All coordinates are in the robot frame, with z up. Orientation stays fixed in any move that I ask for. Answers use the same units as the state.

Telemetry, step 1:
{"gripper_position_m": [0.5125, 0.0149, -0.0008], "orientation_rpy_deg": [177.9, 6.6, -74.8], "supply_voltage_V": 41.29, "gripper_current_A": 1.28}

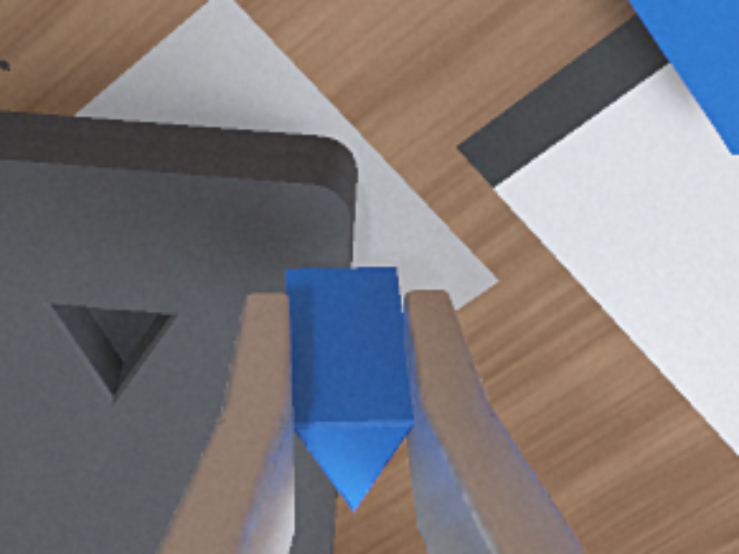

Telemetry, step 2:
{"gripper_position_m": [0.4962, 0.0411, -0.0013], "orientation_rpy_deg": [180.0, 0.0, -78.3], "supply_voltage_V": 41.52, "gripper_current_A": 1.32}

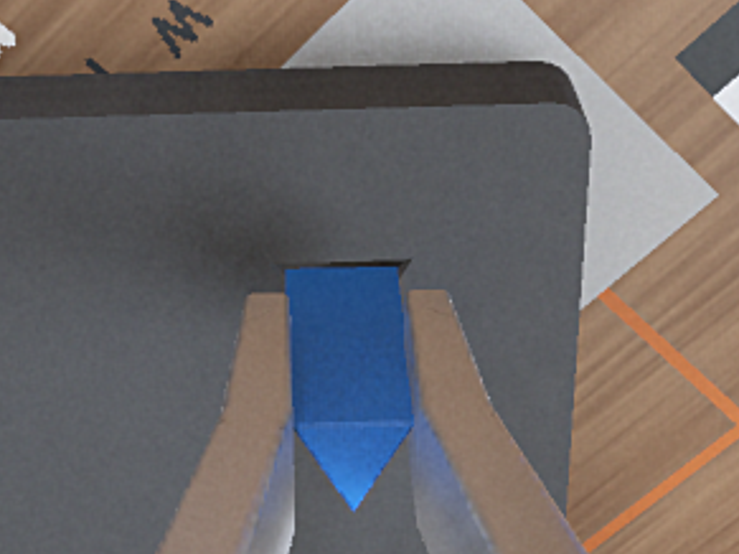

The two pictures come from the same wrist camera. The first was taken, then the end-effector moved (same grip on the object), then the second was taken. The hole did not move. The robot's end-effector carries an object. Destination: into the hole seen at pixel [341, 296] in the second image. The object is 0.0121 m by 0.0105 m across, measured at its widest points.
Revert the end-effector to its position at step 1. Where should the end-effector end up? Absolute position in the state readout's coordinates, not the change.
[0.5125, 0.0149, -0.0008]
